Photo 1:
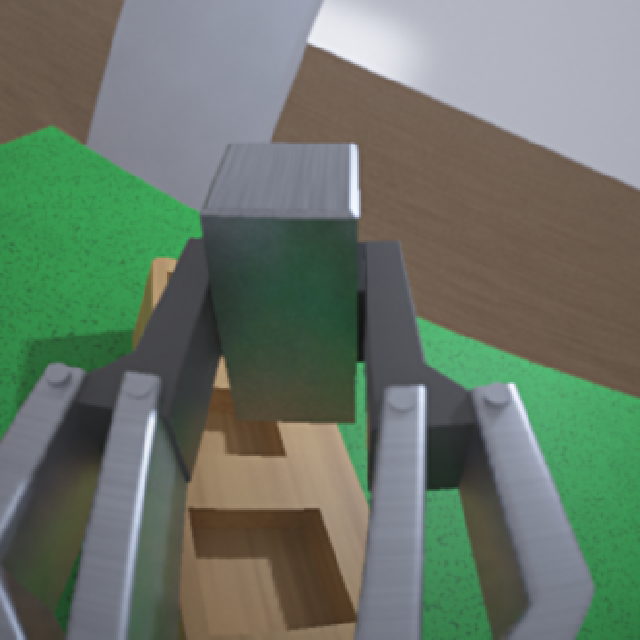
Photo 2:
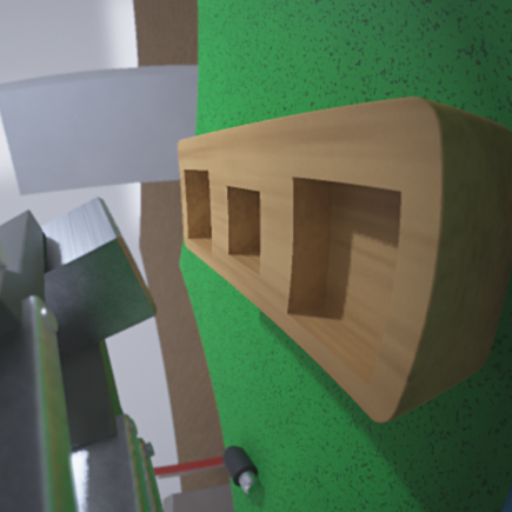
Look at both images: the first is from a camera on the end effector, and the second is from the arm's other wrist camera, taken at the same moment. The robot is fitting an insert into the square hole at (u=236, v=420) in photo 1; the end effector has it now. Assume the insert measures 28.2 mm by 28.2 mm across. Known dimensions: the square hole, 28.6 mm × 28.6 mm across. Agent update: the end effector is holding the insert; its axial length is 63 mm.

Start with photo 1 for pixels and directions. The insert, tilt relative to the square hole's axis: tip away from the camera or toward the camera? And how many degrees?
Away, 10°
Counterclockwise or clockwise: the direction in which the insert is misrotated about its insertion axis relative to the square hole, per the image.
clockwise
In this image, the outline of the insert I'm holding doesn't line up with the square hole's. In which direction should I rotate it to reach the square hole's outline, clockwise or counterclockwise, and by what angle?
Counterclockwise, 17°.
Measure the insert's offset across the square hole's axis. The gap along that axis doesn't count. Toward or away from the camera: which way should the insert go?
Away from the camera
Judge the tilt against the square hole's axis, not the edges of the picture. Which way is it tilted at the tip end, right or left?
right
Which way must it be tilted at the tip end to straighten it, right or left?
left
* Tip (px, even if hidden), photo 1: [299, 382]
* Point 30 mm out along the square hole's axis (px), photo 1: [263, 363]
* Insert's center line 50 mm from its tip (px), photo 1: [287, 227]
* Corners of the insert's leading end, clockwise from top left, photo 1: [255, 345], [350, 347], [350, 422], [242, 418]
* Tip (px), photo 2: [130, 251]
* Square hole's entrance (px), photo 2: [243, 226]
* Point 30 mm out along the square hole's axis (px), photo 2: [167, 233]
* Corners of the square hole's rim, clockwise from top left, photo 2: [226, 185], [260, 191], [259, 275], [228, 254]
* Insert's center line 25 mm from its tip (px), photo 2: [55, 288]
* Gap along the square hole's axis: 46.5 mm
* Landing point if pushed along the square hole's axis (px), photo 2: [270, 237]
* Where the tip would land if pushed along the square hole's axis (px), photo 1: [249, 473]
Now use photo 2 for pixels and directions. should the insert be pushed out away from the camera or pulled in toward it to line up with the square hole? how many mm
pushed out away from the camera, 20.9 mm
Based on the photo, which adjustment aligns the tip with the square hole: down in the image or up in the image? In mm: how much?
Up, 4.4 mm
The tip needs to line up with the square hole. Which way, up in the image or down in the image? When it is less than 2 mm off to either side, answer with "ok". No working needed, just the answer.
Up
